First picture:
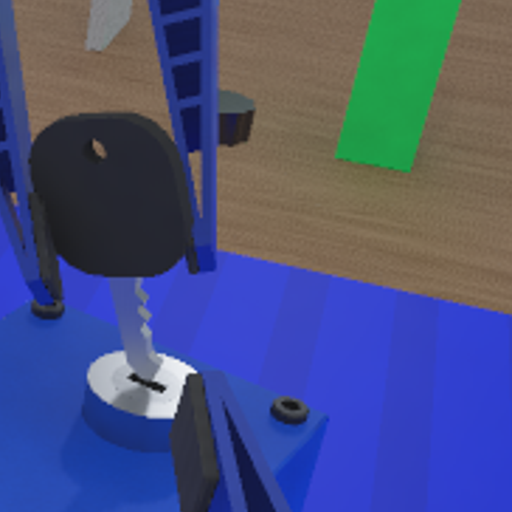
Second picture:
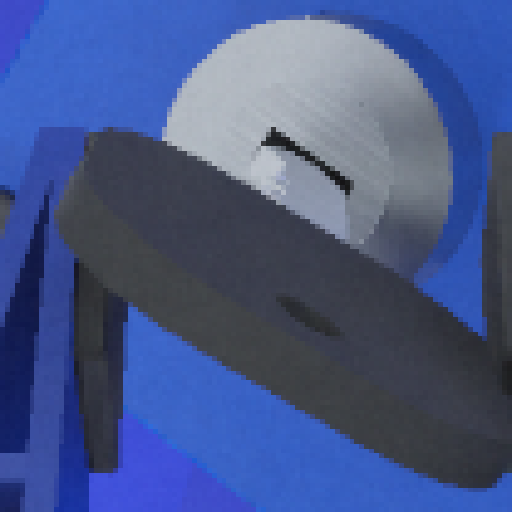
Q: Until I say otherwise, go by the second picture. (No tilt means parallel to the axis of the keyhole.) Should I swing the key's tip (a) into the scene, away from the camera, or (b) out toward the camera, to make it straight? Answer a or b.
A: b
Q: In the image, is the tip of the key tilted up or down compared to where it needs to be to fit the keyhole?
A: up
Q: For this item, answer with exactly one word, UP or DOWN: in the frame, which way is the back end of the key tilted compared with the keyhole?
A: DOWN
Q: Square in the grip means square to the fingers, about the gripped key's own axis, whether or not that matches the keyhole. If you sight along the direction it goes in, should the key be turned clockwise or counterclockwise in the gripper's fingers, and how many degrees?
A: Counterclockwise, 32 degrees
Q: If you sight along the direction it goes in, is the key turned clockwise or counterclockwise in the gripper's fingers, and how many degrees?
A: Clockwise, 32 degrees
